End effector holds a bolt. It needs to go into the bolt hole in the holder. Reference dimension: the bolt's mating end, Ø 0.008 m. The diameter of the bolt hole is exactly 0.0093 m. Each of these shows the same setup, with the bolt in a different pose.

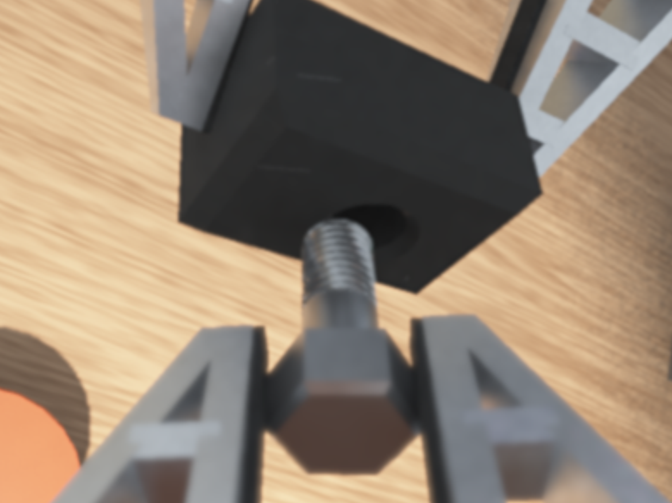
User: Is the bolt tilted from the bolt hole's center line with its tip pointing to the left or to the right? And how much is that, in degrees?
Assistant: right, 1°

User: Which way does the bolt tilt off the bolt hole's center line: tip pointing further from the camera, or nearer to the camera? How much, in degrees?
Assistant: further, 18°

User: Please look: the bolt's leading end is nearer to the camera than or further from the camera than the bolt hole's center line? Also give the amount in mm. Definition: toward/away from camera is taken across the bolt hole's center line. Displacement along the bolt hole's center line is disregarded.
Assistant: nearer, 1.9 mm

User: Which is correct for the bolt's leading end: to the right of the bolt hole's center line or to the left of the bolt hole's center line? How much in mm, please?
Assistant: left, 3.6 mm

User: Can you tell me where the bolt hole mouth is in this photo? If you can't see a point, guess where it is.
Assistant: [367, 236]

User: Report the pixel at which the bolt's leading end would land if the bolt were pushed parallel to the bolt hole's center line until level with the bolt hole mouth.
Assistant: [335, 230]

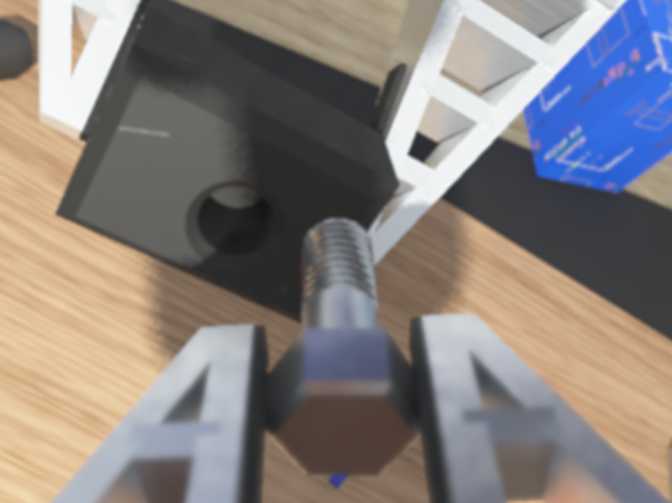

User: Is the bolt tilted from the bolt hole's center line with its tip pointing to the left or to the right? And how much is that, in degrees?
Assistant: right, 3°

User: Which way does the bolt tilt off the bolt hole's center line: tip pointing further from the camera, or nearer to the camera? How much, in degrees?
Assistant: nearer, 7°

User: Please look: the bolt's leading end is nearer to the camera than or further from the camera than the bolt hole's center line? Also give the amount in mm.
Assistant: nearer, 0.9 mm

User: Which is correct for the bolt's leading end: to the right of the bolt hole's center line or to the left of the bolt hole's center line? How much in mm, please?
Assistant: right, 11.6 mm

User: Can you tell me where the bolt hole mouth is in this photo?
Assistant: [235, 227]

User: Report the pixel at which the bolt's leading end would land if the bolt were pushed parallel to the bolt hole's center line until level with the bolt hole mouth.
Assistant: [331, 214]

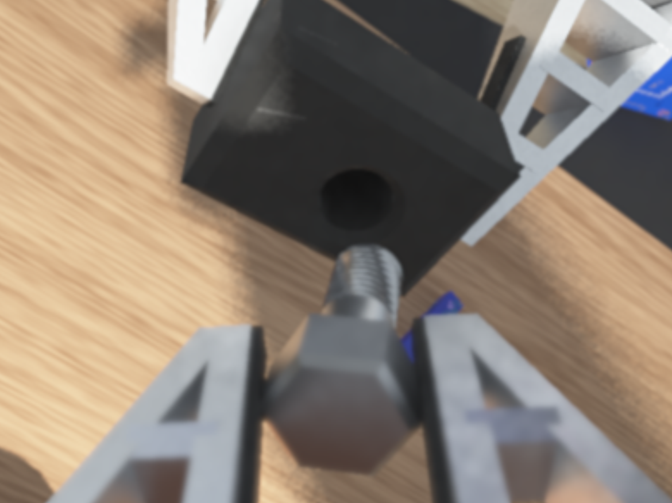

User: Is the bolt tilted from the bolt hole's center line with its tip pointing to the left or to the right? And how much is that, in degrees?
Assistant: right, 8°

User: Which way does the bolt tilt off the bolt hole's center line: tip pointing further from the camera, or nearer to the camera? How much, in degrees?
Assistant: further, 13°

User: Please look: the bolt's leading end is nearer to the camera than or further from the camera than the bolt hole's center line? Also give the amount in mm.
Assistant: further, 1.4 mm

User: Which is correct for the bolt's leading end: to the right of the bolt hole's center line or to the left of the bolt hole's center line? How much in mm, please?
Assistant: right, 0.7 mm

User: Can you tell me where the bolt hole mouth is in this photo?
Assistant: [356, 207]

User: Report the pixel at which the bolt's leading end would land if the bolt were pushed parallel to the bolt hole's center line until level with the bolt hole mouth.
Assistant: [362, 216]

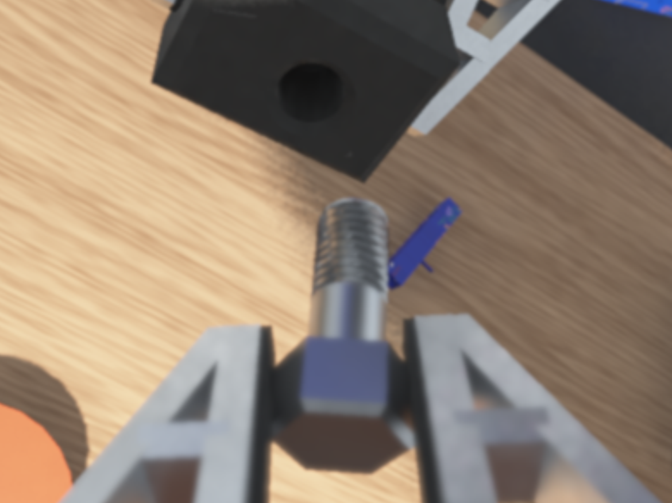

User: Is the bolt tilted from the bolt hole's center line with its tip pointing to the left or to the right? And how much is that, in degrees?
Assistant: right, 5°

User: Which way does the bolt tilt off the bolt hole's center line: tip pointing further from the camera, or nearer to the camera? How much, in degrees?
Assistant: nearer, 4°

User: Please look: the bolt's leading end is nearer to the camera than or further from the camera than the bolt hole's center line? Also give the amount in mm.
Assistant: nearer, 2.6 mm

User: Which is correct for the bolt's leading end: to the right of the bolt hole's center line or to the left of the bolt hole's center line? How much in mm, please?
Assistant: right, 4.6 mm

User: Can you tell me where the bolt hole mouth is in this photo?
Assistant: [310, 99]

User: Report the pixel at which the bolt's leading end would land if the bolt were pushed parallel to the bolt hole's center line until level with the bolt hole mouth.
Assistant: [344, 80]

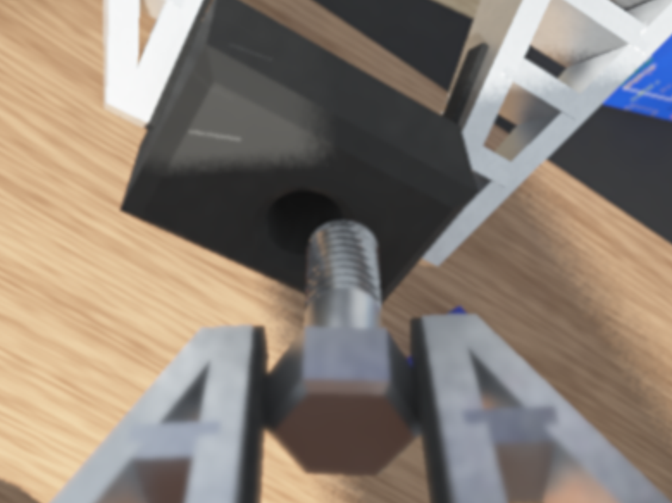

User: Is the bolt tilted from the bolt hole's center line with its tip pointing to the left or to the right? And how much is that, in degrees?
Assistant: right, 1°

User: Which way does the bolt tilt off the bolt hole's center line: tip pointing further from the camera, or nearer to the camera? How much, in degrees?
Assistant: further, 1°

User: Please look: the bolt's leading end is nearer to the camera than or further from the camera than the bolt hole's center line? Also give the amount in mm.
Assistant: nearer, 0.3 mm

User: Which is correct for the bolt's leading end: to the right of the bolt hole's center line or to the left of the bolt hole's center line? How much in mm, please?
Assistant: right, 4.3 mm

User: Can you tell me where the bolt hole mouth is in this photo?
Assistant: [304, 230]

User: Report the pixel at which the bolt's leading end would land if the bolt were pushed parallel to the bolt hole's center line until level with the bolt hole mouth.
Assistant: [341, 228]

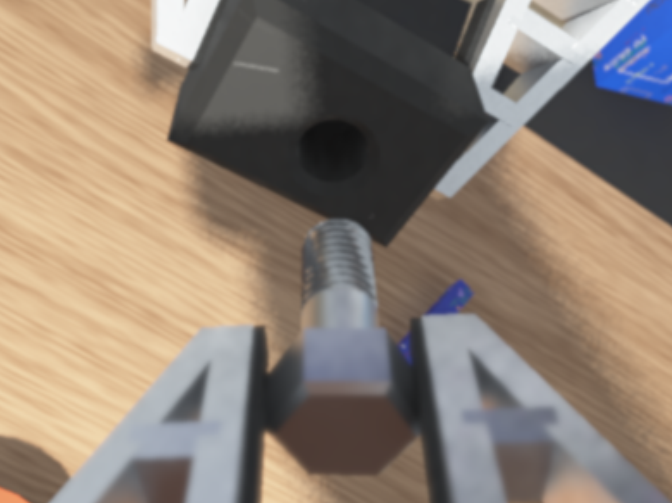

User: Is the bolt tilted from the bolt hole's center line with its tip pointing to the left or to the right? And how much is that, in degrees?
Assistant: 0°

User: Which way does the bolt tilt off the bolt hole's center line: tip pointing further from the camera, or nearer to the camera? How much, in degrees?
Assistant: 0°

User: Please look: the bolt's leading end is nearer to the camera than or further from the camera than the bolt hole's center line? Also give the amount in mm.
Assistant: 0.0 mm

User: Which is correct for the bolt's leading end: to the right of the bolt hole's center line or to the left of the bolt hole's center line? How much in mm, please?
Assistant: 0.0 mm

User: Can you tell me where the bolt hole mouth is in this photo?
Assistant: [333, 157]

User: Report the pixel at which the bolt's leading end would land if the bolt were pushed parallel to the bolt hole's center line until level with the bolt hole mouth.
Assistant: [333, 157]

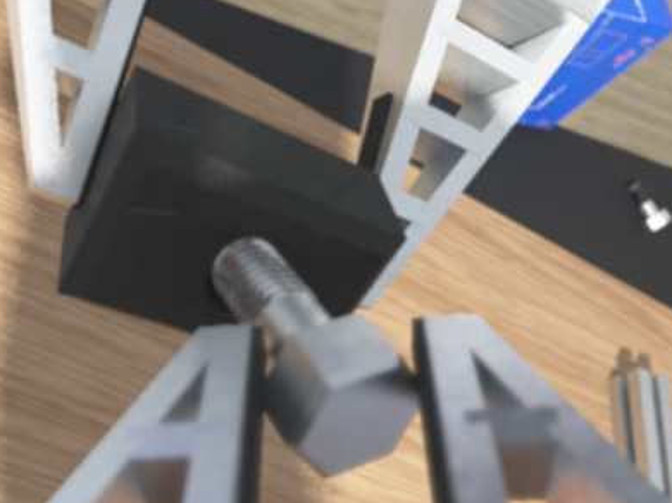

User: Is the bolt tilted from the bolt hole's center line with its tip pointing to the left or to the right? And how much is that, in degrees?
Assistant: left, 17°

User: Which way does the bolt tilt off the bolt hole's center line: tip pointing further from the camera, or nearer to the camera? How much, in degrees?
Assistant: further, 2°

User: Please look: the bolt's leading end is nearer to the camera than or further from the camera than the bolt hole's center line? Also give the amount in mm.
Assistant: nearer, 5.5 mm

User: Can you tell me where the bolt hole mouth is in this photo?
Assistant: [245, 292]

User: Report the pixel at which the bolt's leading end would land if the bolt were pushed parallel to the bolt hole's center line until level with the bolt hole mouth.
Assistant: [241, 255]

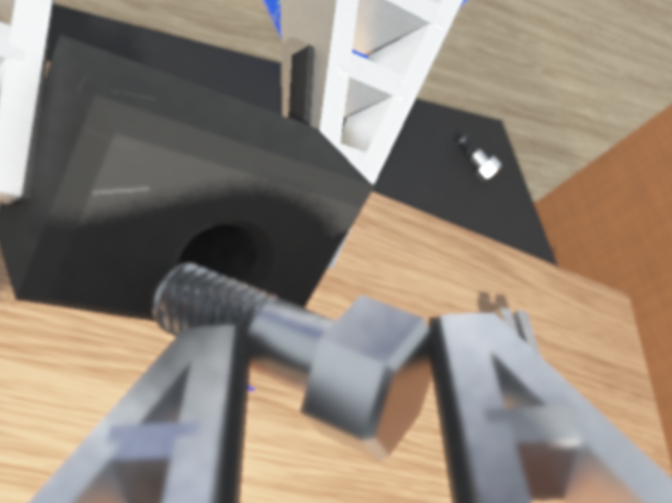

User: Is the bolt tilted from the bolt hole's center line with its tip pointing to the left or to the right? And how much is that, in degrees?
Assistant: left, 31°

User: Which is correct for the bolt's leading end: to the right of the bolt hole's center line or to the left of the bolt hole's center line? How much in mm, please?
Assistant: left, 5.9 mm

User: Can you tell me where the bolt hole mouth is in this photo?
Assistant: [222, 267]

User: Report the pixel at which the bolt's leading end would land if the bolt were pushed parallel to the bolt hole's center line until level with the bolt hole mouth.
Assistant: [169, 283]
